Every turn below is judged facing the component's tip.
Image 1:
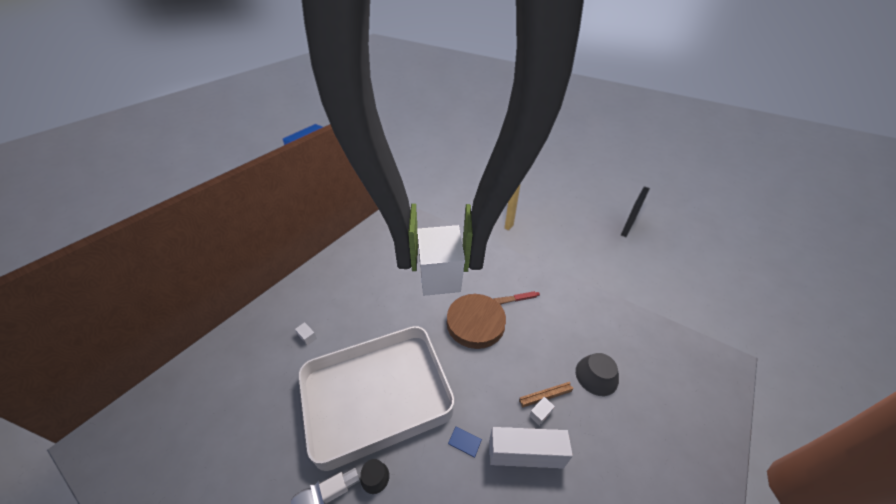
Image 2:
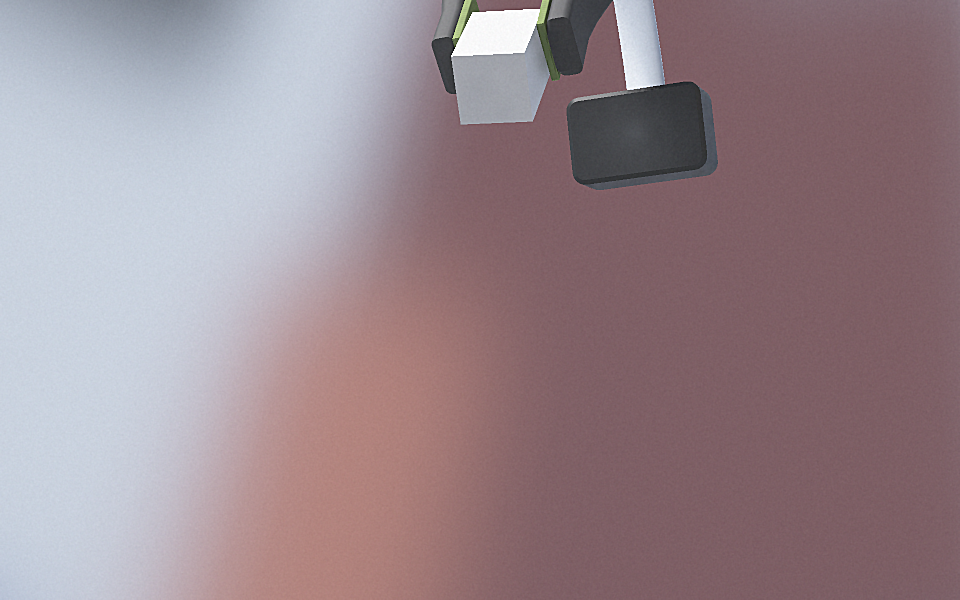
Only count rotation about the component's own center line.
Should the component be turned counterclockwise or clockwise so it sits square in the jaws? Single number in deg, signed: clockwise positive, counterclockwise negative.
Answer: -7
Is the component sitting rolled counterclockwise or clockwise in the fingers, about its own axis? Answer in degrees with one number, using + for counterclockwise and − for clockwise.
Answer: -7
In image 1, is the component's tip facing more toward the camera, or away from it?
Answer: away
